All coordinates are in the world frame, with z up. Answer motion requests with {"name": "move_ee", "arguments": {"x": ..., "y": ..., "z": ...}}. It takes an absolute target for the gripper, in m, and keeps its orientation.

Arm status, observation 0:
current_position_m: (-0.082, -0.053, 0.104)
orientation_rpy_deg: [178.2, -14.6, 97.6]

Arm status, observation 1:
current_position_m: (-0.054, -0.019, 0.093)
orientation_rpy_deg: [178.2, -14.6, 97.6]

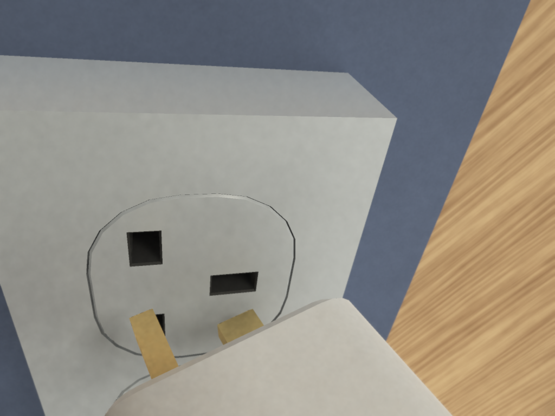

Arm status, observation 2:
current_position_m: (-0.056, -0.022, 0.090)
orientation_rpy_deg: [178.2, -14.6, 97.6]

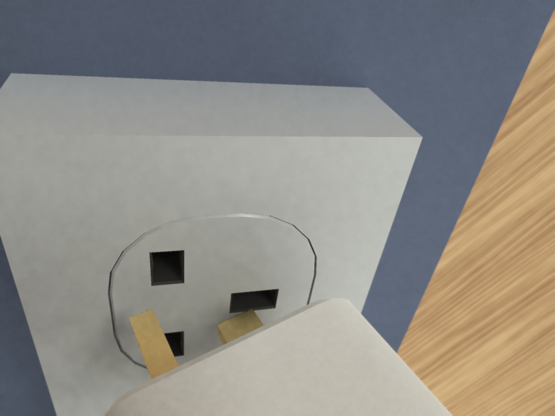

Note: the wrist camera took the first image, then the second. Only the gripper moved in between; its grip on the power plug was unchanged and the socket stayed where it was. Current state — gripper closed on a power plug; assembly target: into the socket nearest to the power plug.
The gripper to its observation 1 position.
{"name": "move_ee", "arguments": {"x": -0.054, "y": -0.019, "z": 0.093}}

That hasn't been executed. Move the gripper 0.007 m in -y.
{"name": "move_ee", "arguments": {"x": -0.056, "y": -0.029, "z": 0.090}}
